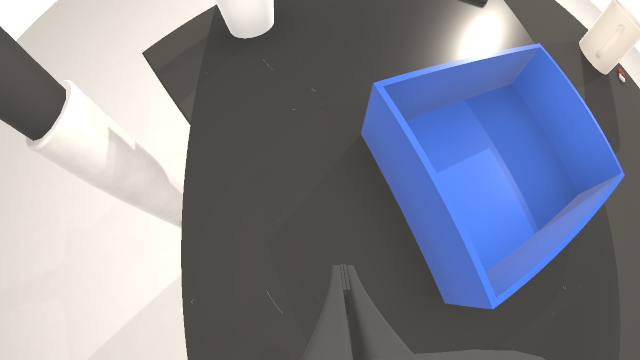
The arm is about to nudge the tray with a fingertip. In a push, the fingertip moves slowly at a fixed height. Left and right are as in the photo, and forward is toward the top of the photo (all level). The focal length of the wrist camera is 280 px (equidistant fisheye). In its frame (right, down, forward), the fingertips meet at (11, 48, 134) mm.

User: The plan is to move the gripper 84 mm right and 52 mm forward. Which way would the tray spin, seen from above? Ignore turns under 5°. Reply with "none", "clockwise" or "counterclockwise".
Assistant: none

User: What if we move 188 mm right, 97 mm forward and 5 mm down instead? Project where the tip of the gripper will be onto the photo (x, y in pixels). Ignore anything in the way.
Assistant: (559, 130)

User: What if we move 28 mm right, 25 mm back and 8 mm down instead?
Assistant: (393, 319)
